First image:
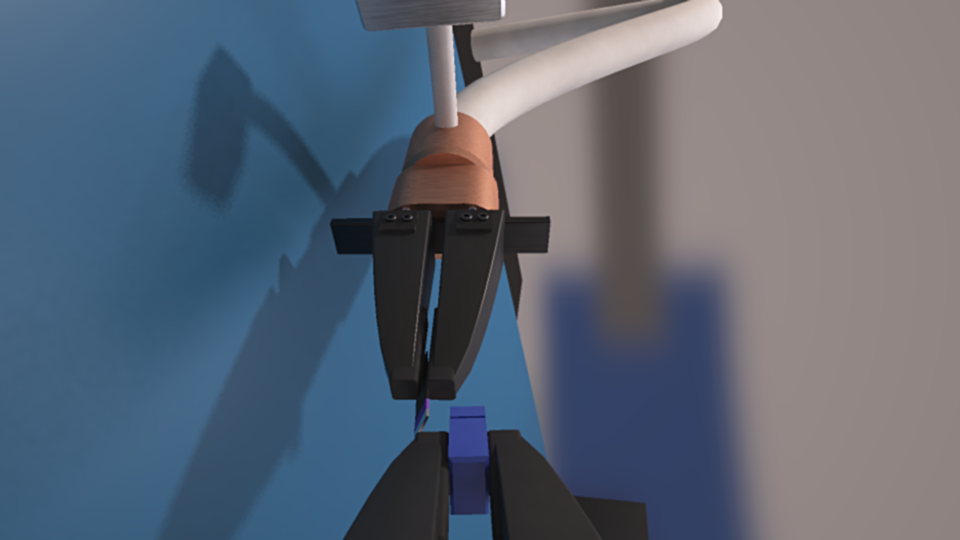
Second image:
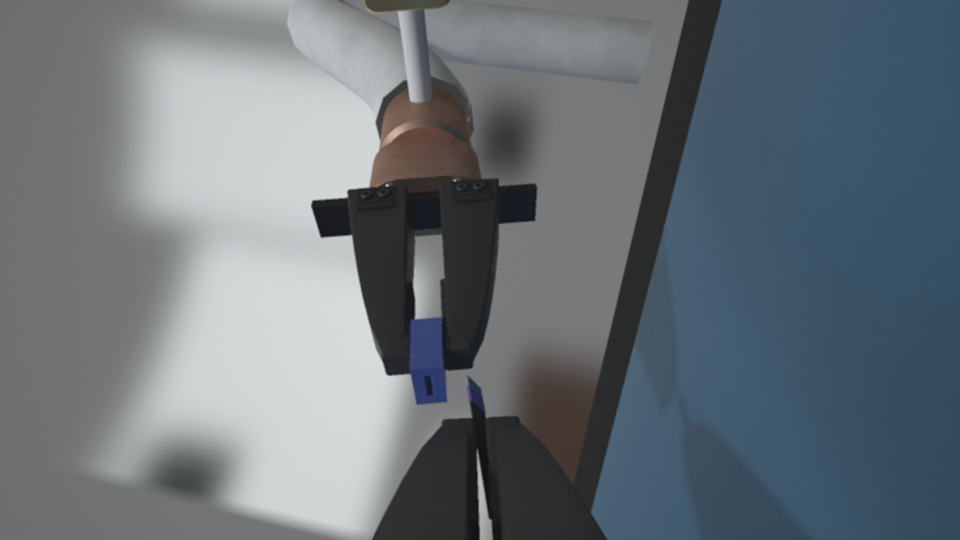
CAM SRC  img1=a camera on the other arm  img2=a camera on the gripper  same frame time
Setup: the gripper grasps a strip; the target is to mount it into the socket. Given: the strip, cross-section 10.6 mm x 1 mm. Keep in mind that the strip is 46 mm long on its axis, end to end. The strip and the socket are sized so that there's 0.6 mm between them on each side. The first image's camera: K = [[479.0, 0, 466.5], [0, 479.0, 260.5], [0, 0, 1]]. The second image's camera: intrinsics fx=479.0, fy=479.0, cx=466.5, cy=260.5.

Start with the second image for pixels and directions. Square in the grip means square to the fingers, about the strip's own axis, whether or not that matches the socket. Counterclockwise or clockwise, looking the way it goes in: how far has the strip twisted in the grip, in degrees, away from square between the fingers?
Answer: counterclockwise, 26 degrees
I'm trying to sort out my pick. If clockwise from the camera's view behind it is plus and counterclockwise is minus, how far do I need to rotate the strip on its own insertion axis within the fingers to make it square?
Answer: 26°
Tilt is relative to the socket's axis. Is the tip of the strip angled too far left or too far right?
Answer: Too far left
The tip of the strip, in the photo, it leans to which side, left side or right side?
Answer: left
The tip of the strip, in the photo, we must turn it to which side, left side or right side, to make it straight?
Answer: right
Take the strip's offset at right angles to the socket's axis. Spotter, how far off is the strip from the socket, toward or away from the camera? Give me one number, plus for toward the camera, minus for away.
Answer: +2.1 mm
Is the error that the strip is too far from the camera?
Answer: No
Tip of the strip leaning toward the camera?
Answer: Yes
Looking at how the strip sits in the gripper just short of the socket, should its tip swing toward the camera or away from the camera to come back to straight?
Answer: Its tip should swing 2° away from the camera.
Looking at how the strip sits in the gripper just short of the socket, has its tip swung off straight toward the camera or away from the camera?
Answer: Its tip has swung 2° toward the camera.
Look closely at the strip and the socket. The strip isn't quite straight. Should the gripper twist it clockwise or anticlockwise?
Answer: clockwise
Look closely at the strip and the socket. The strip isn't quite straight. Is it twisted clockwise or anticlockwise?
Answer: anticlockwise
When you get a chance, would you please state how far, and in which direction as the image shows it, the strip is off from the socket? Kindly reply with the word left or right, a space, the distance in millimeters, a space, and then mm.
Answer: right 15.3 mm
